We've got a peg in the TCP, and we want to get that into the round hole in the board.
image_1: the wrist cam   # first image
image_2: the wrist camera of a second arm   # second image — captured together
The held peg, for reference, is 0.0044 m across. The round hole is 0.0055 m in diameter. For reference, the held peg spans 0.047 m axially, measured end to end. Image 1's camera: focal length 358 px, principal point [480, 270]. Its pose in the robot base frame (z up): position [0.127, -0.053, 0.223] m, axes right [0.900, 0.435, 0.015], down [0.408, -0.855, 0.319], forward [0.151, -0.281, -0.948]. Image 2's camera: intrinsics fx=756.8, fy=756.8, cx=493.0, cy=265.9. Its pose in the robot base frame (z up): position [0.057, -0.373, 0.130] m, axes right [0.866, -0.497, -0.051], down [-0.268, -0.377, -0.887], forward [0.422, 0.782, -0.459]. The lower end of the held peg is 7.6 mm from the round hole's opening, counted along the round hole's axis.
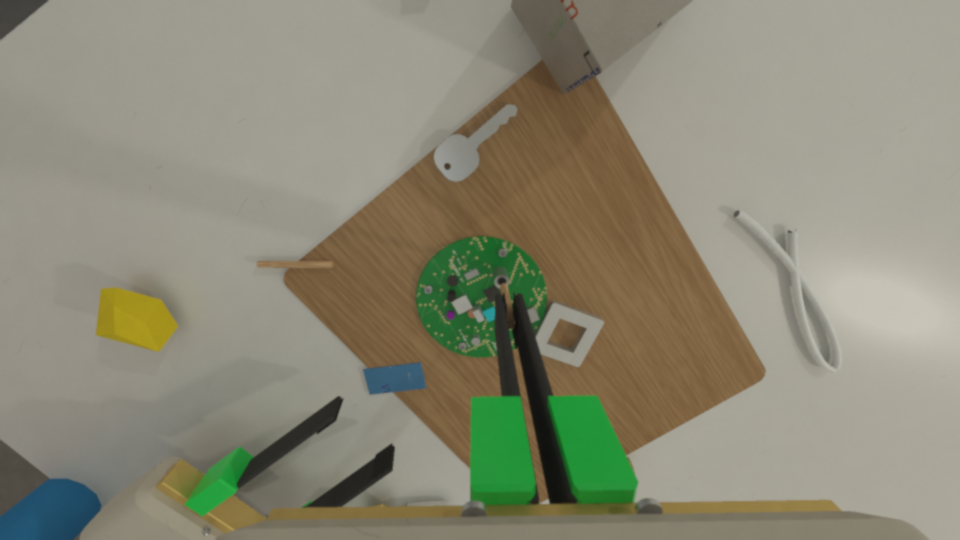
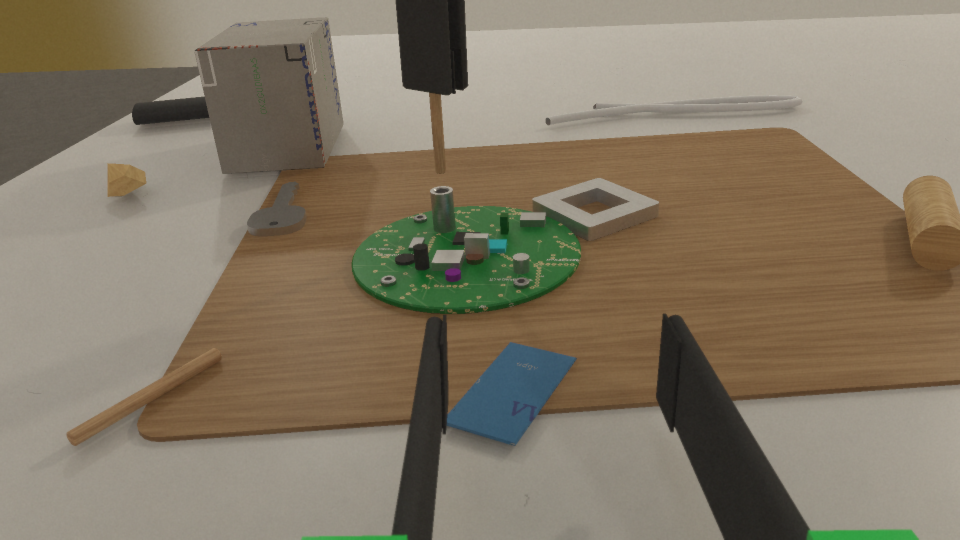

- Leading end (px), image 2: [440, 171]
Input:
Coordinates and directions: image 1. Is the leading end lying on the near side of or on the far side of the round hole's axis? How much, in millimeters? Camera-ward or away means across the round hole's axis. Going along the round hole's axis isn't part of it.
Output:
0 mm
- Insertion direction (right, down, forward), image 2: [0.05, 0.89, 0.46]
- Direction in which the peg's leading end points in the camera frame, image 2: [0.04, 0.88, 0.47]
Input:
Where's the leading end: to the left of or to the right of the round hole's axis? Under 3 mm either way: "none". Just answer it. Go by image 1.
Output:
none
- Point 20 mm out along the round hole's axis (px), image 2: [437, 142]
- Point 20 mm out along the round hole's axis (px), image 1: [504, 294]
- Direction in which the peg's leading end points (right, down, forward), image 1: [-0.01, -0.34, 0.94]
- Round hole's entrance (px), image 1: [501, 281]
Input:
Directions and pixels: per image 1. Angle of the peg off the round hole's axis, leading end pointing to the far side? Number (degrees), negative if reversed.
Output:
-1
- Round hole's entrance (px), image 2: [441, 190]
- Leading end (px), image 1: [503, 286]
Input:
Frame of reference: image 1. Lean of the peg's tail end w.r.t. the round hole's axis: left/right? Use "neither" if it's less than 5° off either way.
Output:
neither
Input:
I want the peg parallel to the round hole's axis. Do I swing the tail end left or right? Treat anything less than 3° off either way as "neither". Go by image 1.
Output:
neither
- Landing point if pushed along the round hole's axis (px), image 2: [442, 189]
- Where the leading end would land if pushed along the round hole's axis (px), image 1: [502, 282]
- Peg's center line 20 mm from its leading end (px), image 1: [506, 300]
